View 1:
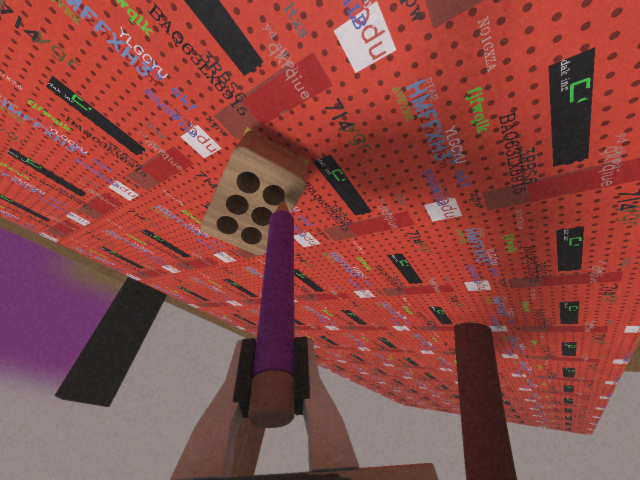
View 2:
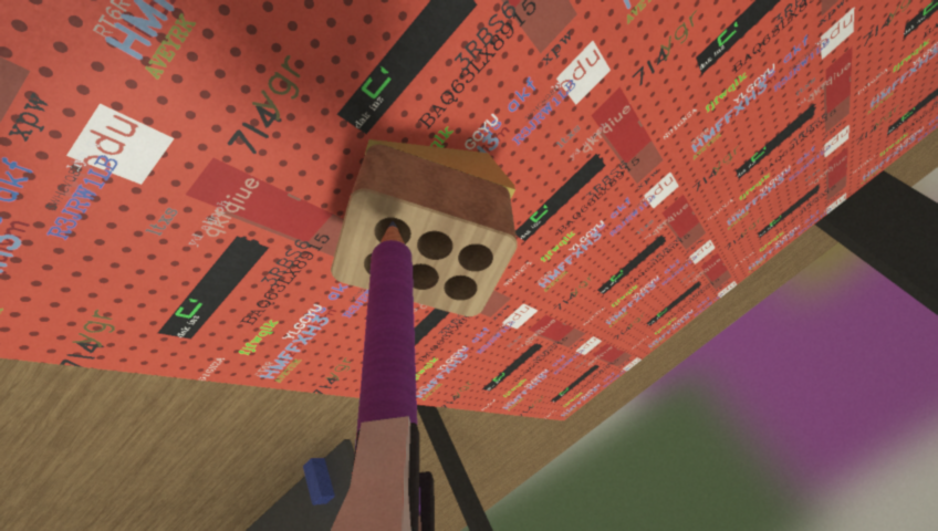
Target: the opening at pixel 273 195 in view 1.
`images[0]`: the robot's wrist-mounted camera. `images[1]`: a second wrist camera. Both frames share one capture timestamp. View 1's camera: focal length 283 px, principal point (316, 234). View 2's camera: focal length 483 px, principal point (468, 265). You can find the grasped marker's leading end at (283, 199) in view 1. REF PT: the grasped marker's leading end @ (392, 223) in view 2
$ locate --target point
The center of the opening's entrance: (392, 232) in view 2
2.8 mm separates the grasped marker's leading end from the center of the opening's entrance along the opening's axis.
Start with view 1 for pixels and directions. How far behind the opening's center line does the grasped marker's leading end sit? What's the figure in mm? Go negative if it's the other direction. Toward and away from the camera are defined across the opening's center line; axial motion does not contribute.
1
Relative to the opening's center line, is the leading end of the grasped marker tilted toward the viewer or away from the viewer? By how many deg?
6 deg toward
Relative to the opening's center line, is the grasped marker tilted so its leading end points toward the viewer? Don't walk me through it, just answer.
Yes
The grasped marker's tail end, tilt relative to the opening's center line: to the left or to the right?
Right
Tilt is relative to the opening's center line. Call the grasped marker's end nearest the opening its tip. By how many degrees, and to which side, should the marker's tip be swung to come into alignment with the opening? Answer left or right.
2 degrees, right
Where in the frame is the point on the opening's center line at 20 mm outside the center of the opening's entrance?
(271, 207)
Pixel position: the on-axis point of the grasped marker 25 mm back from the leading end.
(282, 219)
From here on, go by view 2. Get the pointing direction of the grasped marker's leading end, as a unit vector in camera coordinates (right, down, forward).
[-0.11, -0.59, 0.80]
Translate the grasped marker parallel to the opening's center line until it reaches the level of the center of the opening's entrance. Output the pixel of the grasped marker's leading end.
(393, 219)
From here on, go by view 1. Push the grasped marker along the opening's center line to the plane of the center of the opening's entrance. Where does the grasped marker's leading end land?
(283, 198)
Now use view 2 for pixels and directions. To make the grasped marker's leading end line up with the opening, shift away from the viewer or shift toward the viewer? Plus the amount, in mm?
7 mm away
